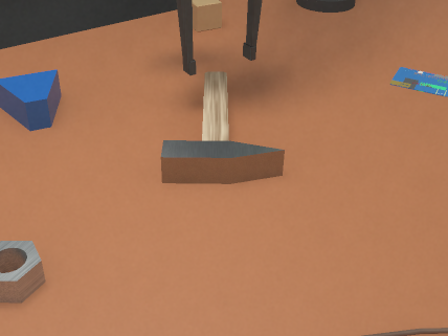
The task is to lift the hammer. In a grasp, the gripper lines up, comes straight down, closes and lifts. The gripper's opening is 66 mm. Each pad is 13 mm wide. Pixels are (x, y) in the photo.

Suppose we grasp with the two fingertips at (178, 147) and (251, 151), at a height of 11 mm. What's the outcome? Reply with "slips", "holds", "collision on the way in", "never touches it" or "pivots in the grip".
holds
